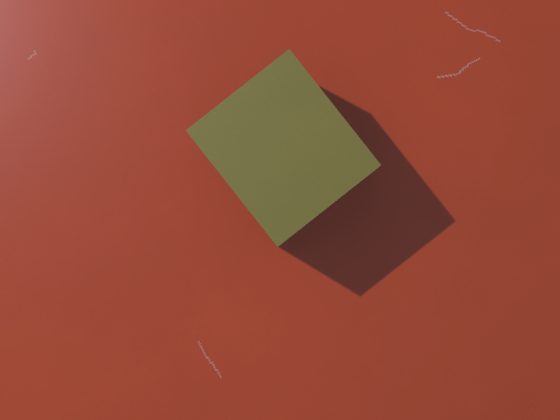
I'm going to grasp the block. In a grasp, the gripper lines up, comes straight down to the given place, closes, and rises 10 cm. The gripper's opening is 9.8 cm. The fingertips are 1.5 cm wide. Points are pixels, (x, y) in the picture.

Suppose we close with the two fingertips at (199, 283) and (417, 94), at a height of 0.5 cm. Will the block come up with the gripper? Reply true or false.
true
